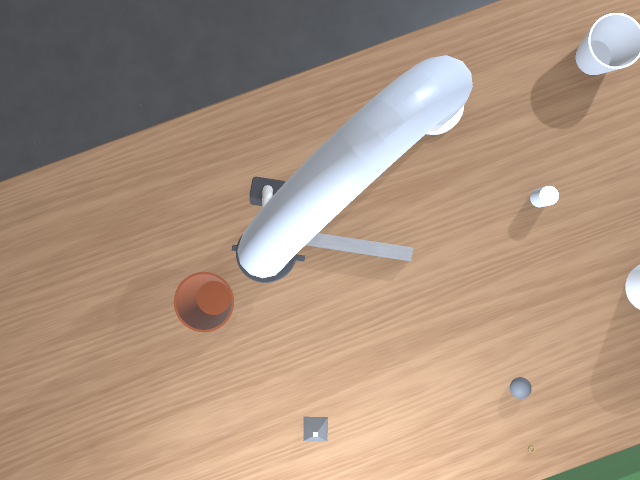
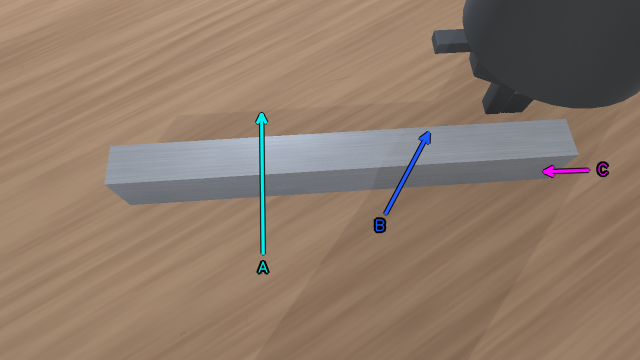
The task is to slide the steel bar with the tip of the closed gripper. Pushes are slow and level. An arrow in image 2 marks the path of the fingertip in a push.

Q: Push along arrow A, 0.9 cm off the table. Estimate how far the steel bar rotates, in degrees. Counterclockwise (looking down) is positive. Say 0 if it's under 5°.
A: -25
